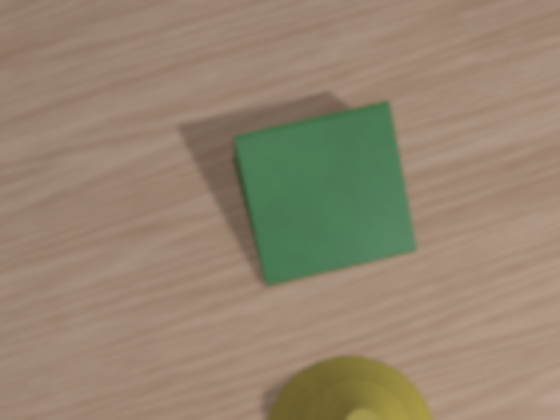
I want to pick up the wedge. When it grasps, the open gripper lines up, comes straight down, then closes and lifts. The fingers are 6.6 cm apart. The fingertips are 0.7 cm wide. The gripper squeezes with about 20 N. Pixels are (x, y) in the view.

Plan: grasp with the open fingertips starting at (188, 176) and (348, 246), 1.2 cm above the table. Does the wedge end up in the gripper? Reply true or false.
false
